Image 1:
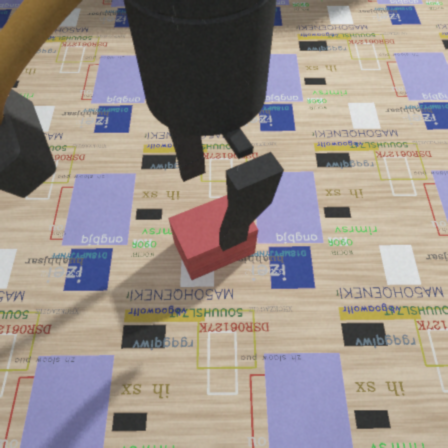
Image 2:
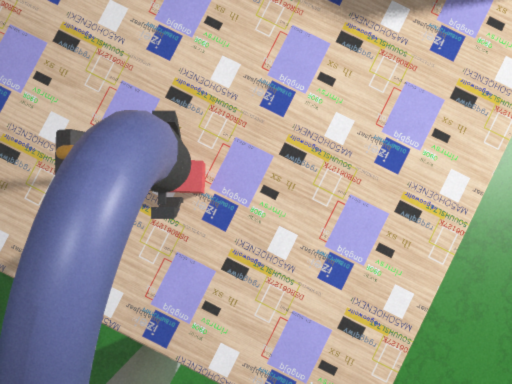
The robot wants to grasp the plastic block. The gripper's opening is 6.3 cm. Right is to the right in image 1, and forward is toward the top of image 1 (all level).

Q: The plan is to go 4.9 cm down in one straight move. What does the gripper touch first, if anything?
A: Nothing
